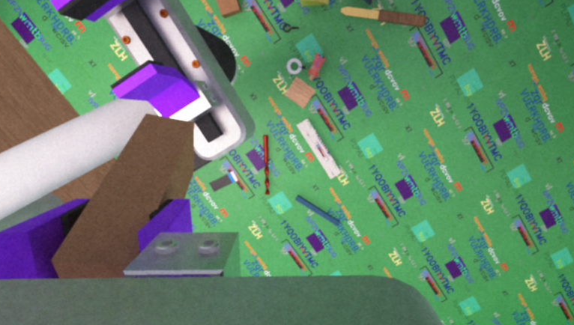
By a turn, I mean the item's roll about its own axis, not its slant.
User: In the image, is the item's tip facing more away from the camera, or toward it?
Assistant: away
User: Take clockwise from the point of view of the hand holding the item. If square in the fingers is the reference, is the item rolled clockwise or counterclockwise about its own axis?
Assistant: clockwise
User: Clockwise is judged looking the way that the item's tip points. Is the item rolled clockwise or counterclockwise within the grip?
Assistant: clockwise
